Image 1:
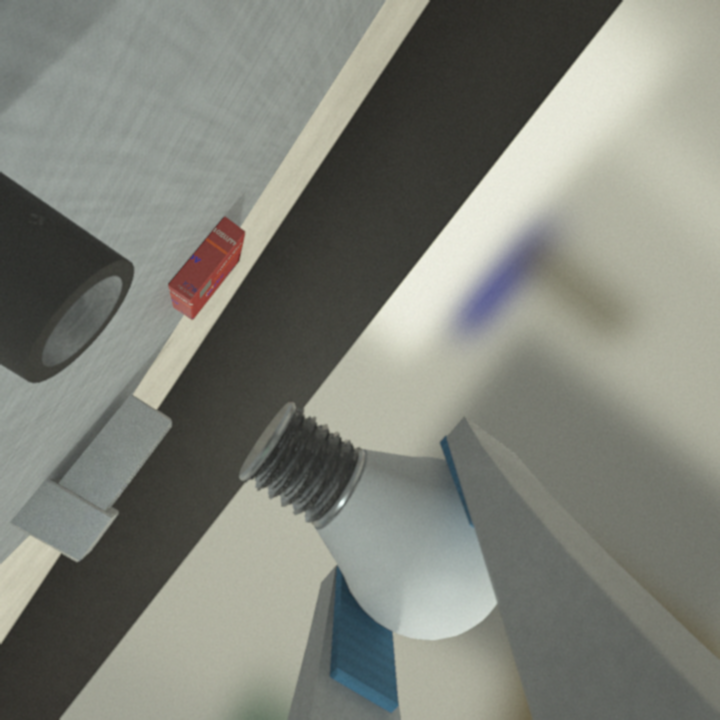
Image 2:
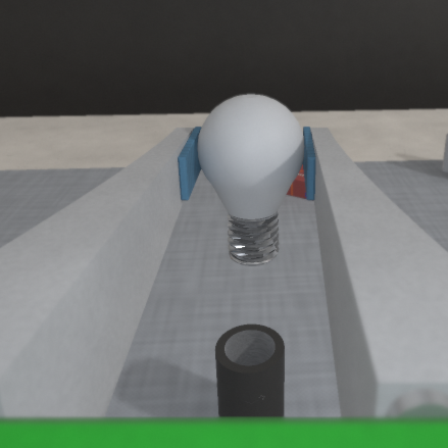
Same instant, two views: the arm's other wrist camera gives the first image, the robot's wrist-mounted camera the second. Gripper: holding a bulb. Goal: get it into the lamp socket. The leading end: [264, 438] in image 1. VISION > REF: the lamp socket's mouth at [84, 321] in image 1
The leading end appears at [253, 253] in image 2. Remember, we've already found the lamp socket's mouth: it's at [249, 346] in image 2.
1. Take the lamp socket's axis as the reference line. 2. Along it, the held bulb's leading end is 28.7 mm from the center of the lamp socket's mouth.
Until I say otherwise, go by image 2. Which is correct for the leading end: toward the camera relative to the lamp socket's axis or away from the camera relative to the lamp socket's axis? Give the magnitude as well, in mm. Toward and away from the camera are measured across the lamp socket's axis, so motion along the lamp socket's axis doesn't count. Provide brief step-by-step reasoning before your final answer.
Image 2: leading end at [253, 253], lamp socket at [249, 346]
Image 1: leading end at [264, 438], lamp socket at [84, 321]
Let g be the gap along the axis, d the offset away from image 2's camera, and s the offset to the right in image 2
s ≈ 1.6 mm
In image 2 it looks 23.7 mm out along the axis: 0.75 g + 0.66 d = 23.7
In image 1 it looks 28.5 mm out along the axis: 0.96 g + 0.25 d + 0.14 s = 28.5
Solving: g = 28.6 mm, d = 3.5 mm
So: 3.5 mm away
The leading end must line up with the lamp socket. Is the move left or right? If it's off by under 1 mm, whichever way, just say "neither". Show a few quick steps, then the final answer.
Leading end at [253, 253], lamp socket at [249, 346]
Gap along the axis ≈ 28.7 mm
Pushed straight in, it lands at [255, 339]
Its miss has a component of 5.7 px right
Scale that way ≈ 3.46 px/mm
Offset = 5.7 / 3.46 = 1.6 mm
So: Left
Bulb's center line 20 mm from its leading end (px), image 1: [371, 508]
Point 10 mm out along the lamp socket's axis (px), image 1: [150, 364]
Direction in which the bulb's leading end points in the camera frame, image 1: [-0.80, -0.57, -0.17]
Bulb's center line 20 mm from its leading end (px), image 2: [252, 186]
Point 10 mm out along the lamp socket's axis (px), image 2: [249, 318]
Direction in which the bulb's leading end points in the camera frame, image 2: [0.00, 0.94, 0.33]
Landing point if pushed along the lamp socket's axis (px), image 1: [91, 324]
